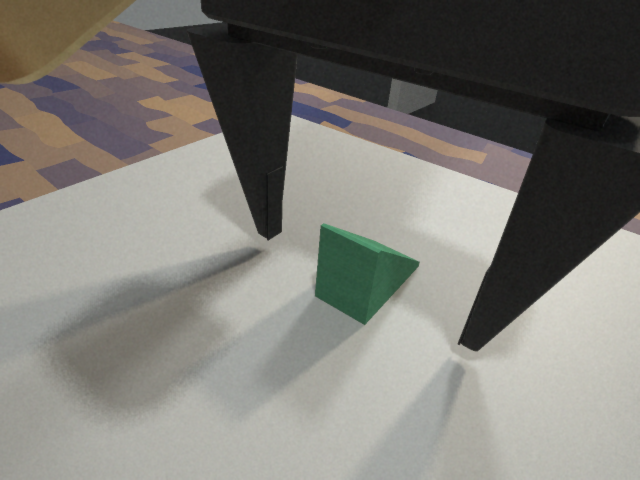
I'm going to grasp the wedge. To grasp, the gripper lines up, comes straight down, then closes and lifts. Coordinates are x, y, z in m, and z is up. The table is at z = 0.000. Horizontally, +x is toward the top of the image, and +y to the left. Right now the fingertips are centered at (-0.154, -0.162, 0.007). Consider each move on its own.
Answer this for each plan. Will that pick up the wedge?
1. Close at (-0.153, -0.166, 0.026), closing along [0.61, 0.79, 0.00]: Yes.
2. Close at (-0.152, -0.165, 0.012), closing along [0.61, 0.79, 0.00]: Yes.
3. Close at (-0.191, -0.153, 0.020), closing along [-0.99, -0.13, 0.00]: No.
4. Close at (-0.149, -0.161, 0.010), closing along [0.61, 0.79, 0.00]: Yes.
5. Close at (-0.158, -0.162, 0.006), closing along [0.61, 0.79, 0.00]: Yes.
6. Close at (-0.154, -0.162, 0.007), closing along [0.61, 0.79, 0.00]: Yes.
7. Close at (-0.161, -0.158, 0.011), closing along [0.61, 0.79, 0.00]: Yes.
